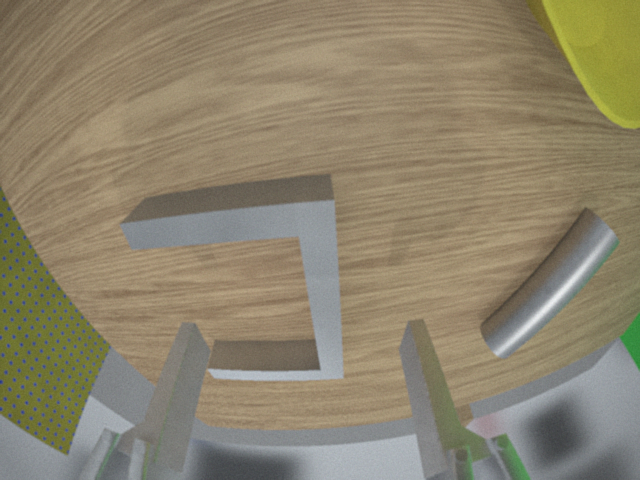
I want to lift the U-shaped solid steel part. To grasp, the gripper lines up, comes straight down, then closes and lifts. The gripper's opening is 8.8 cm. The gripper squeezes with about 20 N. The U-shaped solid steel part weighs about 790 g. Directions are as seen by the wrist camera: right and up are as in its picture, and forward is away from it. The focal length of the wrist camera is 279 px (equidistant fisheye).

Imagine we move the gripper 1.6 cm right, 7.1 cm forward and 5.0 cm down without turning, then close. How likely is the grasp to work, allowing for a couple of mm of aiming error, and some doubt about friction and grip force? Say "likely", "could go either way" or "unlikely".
unlikely

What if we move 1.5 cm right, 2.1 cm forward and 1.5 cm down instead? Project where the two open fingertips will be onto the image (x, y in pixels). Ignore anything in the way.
[247, 354] and [416, 348]

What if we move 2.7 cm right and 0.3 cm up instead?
[260, 336] and [457, 325]

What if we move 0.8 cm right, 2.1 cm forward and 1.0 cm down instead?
[234, 344] and [404, 340]

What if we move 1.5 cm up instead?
[201, 305] and [404, 301]

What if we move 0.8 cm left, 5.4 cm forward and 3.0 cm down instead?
[227, 352] and [363, 352]

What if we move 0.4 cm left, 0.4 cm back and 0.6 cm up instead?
[190, 327] and [398, 325]
